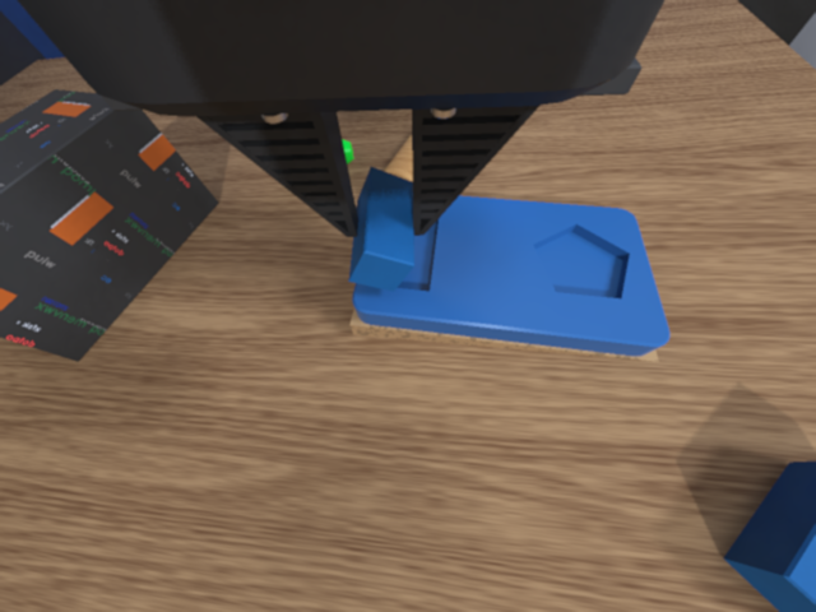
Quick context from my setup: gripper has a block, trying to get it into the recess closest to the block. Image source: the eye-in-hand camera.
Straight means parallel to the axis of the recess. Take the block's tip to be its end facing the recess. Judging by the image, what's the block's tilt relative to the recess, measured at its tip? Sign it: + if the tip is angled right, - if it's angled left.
-25.6°
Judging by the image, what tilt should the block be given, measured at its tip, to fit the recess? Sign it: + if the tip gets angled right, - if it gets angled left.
25.6°
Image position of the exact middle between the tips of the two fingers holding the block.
(385, 228)
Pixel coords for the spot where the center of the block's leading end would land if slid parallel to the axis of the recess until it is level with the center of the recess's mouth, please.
(377, 260)
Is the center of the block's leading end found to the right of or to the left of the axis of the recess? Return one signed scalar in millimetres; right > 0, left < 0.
-15.2
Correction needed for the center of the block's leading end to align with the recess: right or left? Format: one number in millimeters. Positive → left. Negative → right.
-15.2
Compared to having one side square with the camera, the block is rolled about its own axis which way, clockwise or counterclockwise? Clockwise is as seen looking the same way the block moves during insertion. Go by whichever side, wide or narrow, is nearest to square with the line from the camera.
counterclockwise
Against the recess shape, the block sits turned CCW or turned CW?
CCW
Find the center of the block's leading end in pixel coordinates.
(374, 244)
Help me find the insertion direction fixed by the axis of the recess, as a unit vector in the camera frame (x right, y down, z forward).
[0.03, 0.48, 0.88]
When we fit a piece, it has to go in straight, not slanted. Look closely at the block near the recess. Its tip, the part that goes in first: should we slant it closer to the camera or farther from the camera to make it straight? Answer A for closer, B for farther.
A
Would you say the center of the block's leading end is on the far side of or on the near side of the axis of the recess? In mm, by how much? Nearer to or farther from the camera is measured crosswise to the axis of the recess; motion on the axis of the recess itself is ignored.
7.3 mm to the near side
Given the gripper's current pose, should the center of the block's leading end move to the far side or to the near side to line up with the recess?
far side
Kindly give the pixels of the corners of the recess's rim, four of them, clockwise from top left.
(391, 205), (440, 209), (429, 291), (372, 285)
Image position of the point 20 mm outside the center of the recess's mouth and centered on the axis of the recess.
(407, 212)
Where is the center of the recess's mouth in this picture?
(408, 244)
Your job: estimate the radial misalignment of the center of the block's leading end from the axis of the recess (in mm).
16.9
